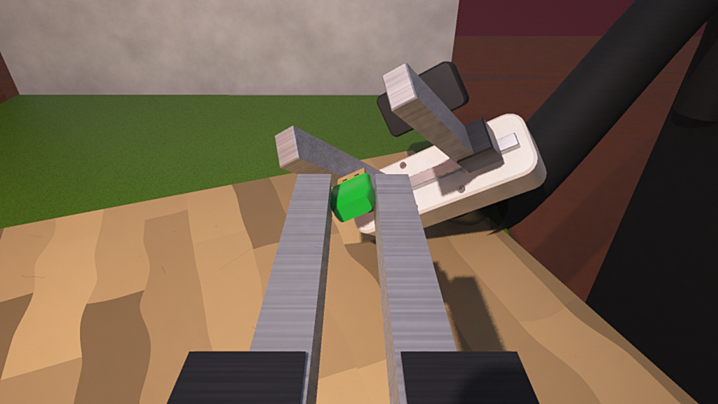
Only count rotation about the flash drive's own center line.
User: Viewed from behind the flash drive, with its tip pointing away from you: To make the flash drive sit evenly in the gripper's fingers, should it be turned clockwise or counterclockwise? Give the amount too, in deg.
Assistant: 25° clockwise
